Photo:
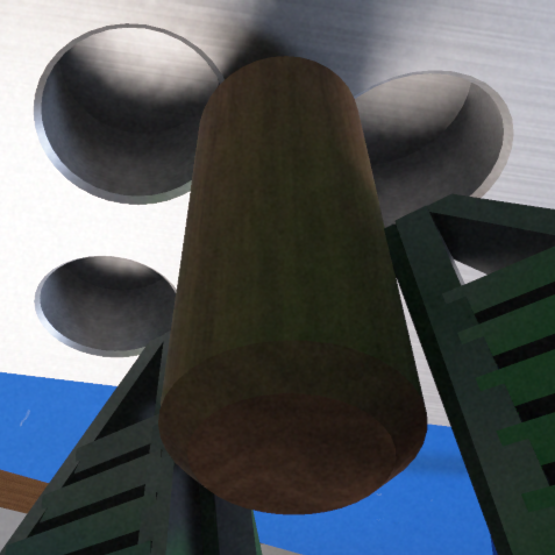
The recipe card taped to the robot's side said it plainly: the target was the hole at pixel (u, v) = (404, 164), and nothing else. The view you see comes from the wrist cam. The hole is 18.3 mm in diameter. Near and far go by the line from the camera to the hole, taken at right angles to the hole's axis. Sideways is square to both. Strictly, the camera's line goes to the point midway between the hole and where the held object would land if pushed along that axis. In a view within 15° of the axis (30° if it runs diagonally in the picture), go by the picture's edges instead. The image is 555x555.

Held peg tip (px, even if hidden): [276, 127]
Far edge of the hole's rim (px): [414, 229]
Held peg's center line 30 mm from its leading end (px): [284, 347]
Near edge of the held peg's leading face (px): [261, 72]
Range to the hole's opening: 7.4 cm
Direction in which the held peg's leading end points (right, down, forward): [0.13, -0.71, 0.70]
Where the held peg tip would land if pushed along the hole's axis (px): [276, 122]
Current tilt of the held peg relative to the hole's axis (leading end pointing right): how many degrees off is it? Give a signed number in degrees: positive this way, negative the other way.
1
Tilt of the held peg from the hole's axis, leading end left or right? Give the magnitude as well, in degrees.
Right, 1°
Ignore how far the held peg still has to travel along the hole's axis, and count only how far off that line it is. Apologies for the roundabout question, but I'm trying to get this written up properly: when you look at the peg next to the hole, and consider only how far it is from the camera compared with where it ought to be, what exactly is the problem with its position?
It's too close to the camera
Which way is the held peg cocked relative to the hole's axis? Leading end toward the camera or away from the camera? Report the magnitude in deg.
Away, 7°
